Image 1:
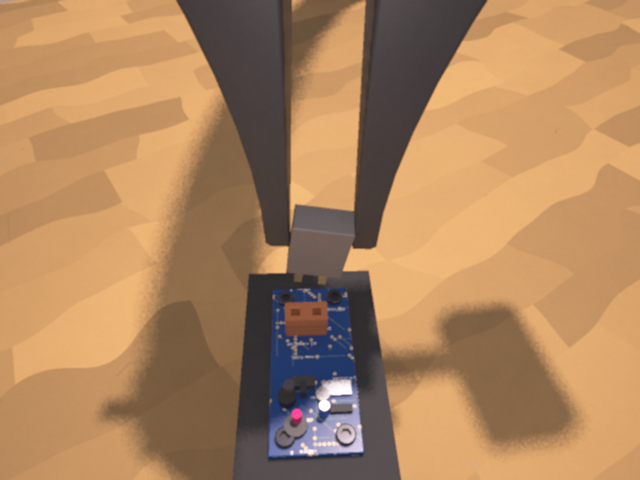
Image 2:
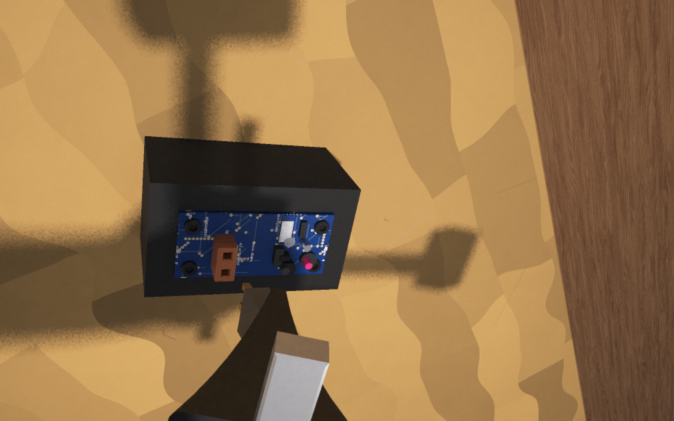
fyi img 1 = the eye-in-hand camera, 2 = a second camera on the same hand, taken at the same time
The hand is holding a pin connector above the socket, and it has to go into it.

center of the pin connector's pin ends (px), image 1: x=309, y=279
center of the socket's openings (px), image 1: x=306, y=310
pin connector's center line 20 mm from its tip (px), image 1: x=318, y=245
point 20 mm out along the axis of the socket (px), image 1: x=305, y=278
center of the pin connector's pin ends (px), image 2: x=243, y=295
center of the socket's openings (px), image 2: x=226, y=264
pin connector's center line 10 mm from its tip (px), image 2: x=252, y=308
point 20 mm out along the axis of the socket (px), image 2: x=235, y=294
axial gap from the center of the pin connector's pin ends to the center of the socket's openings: 22.5 mm
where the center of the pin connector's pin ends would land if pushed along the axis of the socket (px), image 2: x=233, y=261
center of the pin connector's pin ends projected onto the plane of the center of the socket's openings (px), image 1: x=309, y=316
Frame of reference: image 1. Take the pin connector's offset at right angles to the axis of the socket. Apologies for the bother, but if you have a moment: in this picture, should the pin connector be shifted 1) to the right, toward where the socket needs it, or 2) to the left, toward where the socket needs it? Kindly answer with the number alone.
2
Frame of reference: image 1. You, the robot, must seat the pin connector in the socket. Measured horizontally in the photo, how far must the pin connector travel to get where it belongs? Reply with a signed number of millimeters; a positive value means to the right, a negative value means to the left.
-1.4 mm
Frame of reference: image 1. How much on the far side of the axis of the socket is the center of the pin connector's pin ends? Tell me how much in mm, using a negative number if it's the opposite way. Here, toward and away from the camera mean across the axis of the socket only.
-2.6
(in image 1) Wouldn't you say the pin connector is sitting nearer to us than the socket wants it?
Yes
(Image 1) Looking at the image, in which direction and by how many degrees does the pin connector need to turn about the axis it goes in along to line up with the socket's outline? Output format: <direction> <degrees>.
counterclockwise 4
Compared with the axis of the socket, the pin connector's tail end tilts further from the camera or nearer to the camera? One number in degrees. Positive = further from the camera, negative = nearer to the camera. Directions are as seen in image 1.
-6
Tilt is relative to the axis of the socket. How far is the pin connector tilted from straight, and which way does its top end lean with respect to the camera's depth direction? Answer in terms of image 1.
6 degrees, top end toward the camera
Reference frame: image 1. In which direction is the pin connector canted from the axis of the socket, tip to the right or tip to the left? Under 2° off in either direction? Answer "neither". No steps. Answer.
left
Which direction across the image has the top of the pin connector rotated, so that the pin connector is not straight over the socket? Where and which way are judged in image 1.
Right
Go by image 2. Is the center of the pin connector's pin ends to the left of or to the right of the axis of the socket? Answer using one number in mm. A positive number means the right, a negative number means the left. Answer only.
2.9
